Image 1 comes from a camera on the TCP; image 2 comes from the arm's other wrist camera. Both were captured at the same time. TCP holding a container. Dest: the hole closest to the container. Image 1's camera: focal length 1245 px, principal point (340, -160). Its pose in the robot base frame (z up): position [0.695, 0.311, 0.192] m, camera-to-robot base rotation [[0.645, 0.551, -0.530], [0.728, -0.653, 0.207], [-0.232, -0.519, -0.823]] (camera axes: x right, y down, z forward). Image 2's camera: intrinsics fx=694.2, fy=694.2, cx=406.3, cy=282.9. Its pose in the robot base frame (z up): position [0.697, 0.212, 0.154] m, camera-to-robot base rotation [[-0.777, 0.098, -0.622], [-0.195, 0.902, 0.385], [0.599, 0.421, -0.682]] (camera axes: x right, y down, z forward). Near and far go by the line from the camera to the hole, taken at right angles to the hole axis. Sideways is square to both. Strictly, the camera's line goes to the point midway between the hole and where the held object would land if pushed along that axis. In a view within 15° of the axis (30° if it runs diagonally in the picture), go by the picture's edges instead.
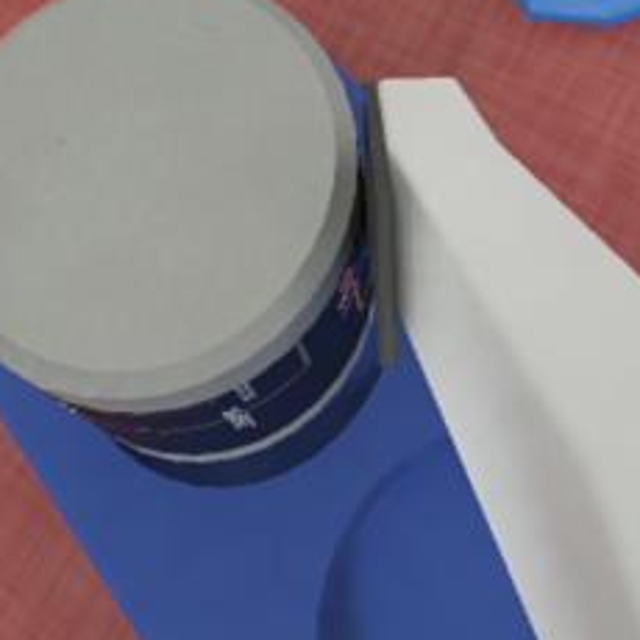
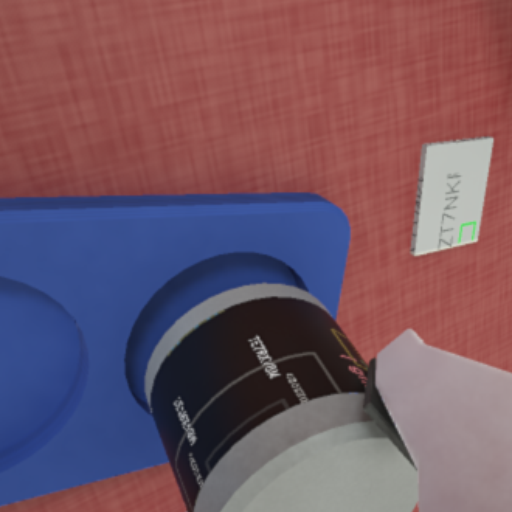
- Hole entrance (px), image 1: (230, 296)
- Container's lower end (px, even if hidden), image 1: (212, 278)
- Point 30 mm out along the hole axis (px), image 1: (151, 239)
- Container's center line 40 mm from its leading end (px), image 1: (150, 180)
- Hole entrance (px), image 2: (226, 343)
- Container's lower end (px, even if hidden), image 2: (243, 359)
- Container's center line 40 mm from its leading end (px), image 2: (314, 492)
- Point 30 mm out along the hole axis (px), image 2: (289, 414)
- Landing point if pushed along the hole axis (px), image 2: (229, 343)
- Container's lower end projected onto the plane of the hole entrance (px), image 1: (229, 290)
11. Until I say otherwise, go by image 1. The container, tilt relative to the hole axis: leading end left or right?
Left
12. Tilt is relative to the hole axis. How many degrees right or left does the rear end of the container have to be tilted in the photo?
9.2° left.
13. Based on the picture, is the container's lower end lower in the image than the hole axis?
No
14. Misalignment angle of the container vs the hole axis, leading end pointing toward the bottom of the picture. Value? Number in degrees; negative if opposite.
1.0
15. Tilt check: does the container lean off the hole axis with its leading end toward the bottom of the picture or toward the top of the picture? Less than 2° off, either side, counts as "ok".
ok
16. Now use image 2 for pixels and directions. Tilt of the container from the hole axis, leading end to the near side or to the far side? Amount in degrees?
Near side, 2.5°
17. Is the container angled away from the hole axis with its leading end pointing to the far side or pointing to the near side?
Near side
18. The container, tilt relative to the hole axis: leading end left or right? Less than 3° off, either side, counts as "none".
Right
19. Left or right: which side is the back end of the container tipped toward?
Left
